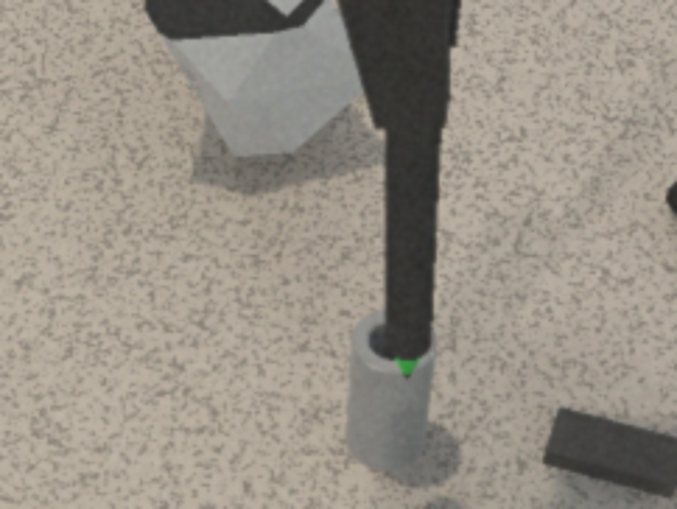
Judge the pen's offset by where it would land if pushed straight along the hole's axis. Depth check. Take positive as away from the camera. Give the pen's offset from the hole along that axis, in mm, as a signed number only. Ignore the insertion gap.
-10.4

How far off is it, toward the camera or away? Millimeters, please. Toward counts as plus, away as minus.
+10.4 mm

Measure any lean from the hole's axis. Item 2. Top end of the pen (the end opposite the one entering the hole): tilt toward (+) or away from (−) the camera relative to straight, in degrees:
8°

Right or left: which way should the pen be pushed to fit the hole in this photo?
It should be pushed to the left.

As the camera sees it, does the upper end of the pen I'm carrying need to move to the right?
Yes

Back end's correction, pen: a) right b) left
a
